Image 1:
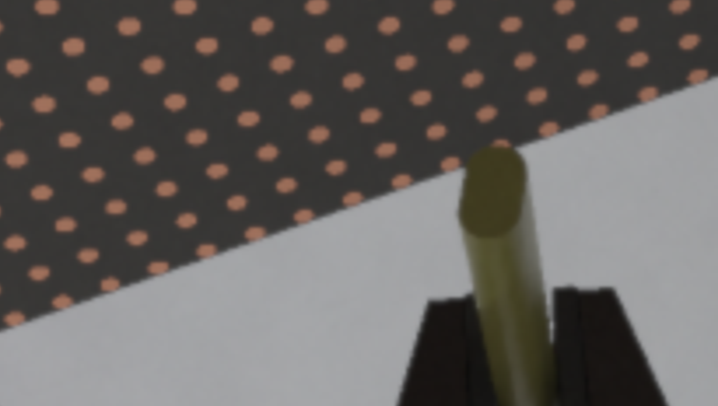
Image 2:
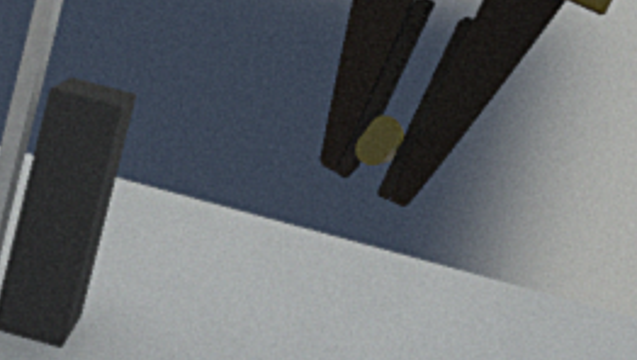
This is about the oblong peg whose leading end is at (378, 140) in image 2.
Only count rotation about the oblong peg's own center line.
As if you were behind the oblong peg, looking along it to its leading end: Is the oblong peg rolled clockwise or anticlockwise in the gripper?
Anticlockwise

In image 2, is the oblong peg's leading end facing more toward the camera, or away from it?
Toward

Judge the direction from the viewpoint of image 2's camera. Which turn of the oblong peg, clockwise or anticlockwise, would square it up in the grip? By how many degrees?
Anticlockwise, 11°

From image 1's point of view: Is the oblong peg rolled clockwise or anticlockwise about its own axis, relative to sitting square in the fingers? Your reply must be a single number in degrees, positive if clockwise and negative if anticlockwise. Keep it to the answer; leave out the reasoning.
11
